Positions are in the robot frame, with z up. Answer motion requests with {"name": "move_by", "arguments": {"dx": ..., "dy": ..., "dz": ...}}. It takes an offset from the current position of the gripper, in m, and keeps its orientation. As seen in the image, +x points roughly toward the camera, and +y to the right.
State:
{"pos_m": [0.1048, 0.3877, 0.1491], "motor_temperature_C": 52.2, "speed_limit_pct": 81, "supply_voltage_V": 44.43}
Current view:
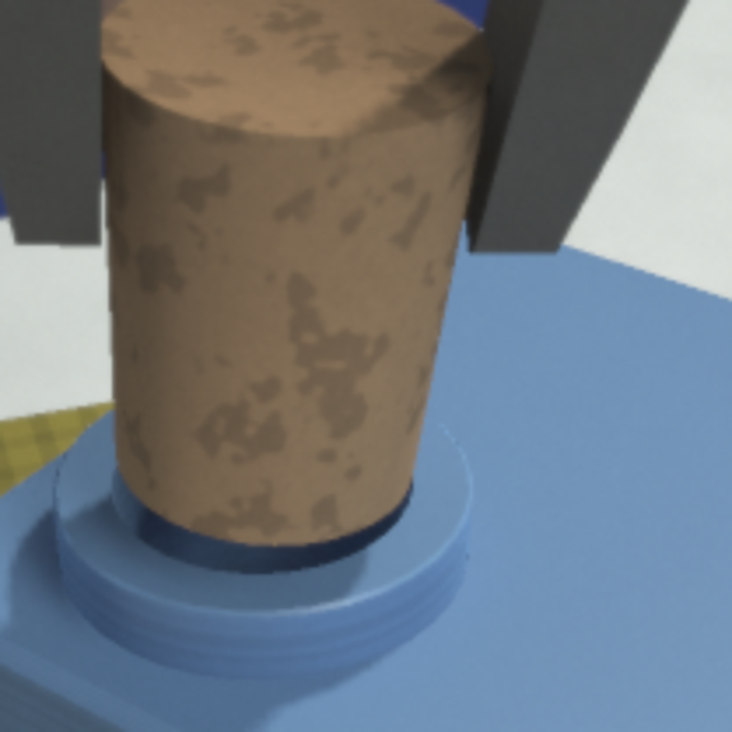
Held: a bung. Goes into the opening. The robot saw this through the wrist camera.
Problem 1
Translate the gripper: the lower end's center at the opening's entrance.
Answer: {"name": "move_by", "arguments": {"dx": -0.0062, "dy": -0.0006, "dz": -0.0071}}
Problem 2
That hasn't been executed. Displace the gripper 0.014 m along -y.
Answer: {"name": "move_by", "arguments": {"dx": 0.0000, "dy": -0.0140, "dz": 0.0000}}
